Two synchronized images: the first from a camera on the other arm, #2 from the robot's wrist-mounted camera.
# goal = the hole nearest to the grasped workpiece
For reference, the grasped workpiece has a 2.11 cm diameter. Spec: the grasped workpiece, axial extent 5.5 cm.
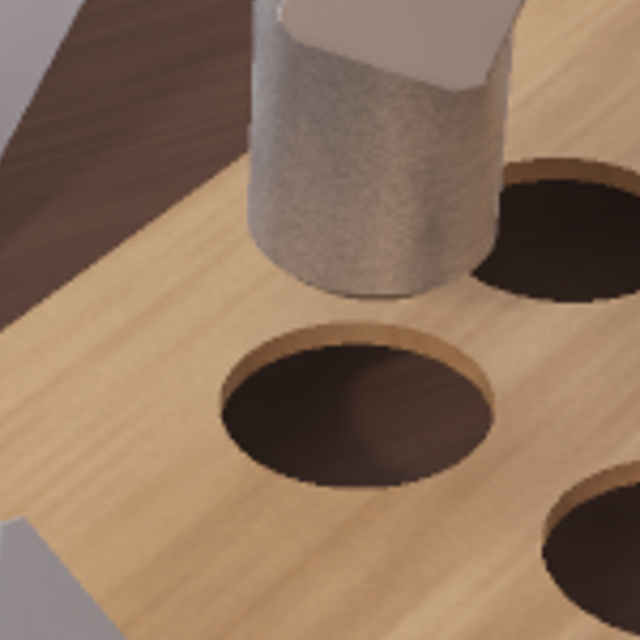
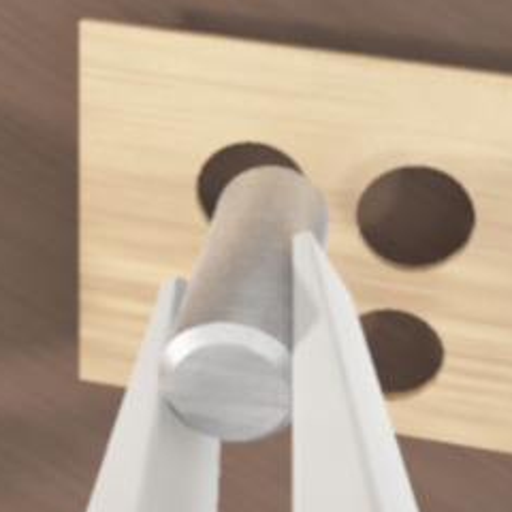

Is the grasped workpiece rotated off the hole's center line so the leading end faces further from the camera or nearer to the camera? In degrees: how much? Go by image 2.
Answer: Nearer, 2°
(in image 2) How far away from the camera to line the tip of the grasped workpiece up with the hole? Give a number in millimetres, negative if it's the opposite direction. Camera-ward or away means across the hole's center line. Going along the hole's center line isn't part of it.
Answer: 4.2
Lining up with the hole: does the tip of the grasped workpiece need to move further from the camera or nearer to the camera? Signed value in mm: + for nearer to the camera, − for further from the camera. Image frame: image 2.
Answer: -4.2
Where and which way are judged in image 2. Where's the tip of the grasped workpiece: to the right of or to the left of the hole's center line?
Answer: Right
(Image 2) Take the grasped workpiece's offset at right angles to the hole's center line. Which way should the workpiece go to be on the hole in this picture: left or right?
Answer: left
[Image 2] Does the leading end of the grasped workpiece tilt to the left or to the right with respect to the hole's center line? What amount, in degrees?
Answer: Left, 2°
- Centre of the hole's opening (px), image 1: [357, 402]
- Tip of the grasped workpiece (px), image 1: [370, 242]
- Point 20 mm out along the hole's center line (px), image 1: [359, 208]
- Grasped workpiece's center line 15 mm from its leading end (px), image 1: [380, 91]
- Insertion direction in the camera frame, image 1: [-0.01, 0.80, 0.60]
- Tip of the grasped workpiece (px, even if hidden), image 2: [274, 212]
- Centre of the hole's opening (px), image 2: [252, 196]
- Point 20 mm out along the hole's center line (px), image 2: [235, 240]
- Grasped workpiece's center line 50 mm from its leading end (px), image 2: [233, 372]
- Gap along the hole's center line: 12.1 mm
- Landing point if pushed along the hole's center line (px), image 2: [282, 186]
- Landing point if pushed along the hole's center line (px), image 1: [369, 356]
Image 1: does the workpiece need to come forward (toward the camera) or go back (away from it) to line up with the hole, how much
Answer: forward, 6.6 mm
